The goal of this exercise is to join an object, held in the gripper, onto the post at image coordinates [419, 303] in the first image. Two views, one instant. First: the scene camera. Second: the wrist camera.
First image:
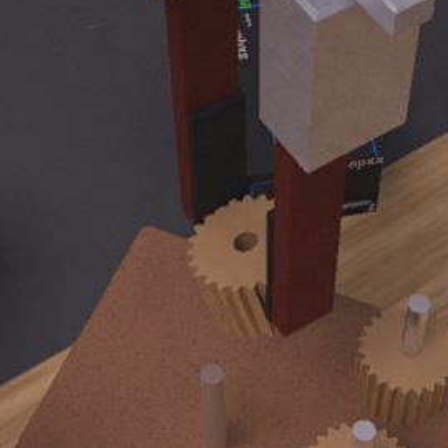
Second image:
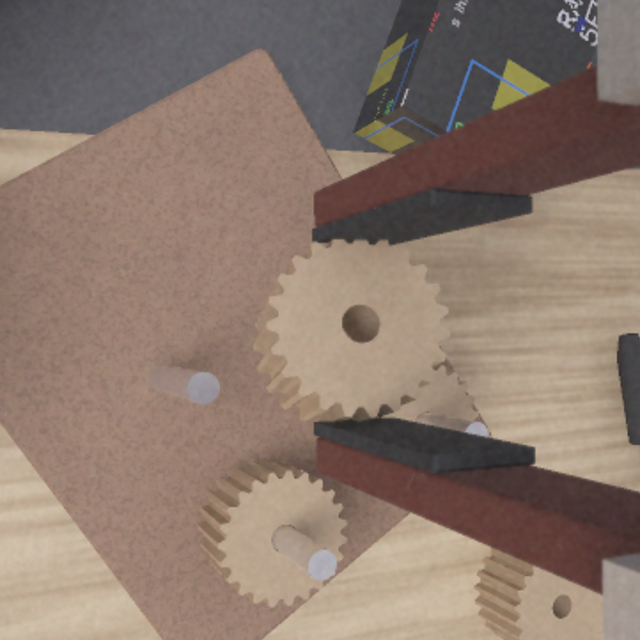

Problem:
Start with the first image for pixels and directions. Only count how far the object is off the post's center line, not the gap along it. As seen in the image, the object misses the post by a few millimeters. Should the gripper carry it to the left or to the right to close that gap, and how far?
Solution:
To the right, 41.8 mm
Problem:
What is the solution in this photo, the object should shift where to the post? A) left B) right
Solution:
B
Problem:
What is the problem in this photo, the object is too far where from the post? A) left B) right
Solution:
A
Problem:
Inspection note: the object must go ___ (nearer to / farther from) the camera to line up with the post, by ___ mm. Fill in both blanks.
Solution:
Farther from, 9.2 mm
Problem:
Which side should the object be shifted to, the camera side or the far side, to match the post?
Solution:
The far side, 9.2 mm.
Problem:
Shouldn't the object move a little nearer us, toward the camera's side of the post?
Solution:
No
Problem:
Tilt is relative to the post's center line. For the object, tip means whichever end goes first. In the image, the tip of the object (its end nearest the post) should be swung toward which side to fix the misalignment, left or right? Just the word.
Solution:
left
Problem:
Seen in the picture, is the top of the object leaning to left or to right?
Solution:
left
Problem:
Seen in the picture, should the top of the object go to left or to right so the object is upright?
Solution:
right
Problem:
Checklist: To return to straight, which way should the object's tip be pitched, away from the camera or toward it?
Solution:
The tip should be pitched 1.8° away from the camera.
